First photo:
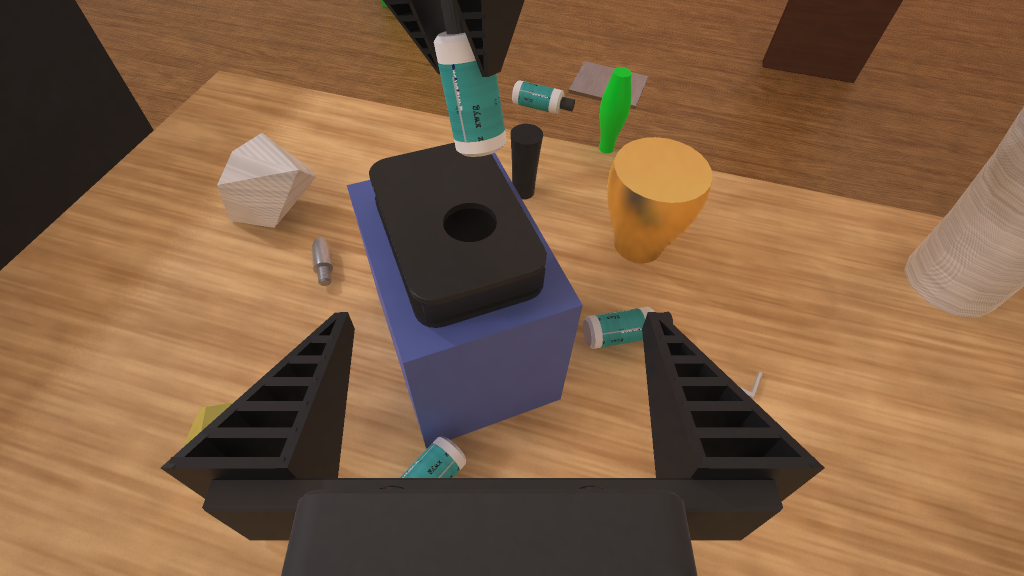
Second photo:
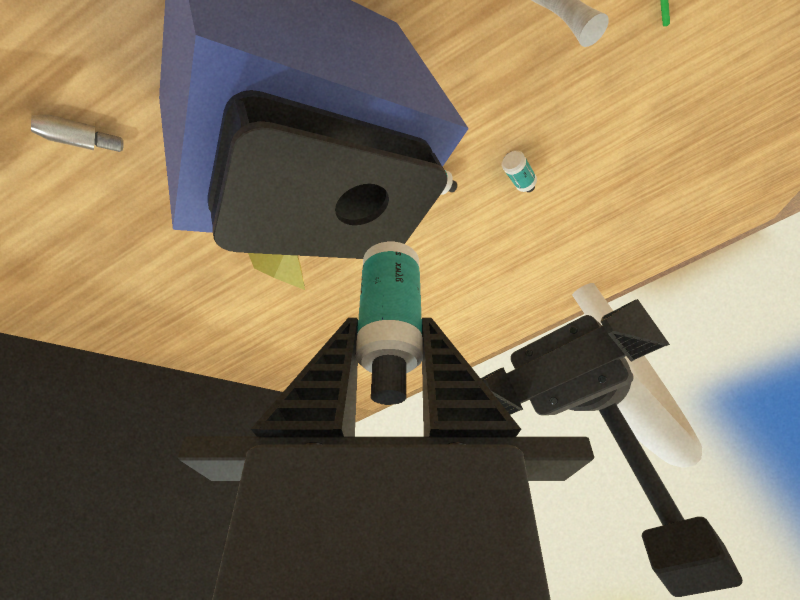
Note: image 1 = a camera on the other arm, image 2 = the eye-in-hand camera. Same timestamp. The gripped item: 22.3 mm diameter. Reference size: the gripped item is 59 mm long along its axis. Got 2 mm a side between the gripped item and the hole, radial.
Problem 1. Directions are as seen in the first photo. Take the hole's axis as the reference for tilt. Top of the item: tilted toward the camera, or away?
Away

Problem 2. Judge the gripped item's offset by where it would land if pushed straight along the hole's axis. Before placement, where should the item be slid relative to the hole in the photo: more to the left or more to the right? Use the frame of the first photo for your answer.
It should be slid more to the left.

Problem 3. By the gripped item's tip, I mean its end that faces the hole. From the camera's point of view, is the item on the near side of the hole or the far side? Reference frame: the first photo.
The far side.

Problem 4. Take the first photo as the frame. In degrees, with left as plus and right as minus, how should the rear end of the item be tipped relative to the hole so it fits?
-9°
